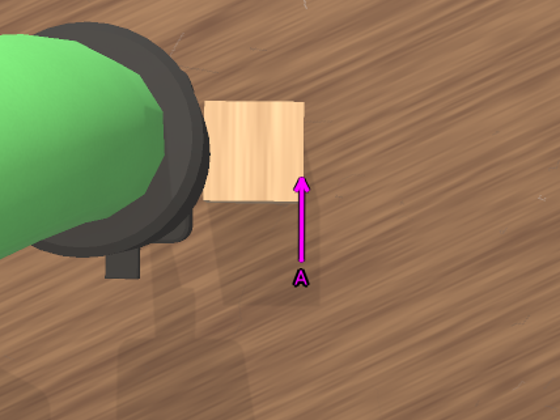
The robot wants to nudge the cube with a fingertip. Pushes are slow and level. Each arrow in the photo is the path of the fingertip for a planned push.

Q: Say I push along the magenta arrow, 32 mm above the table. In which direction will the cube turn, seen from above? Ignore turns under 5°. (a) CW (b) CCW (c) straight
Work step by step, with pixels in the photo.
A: The push goes from (301, 260) to (301, 179).
In the photo, it goes mostly up.
The center of mass is at (253, 154).
The push's line passes right of the center of mass.
Pushing up, right of the center of mass, turns it counterclockwise.
Answer: b
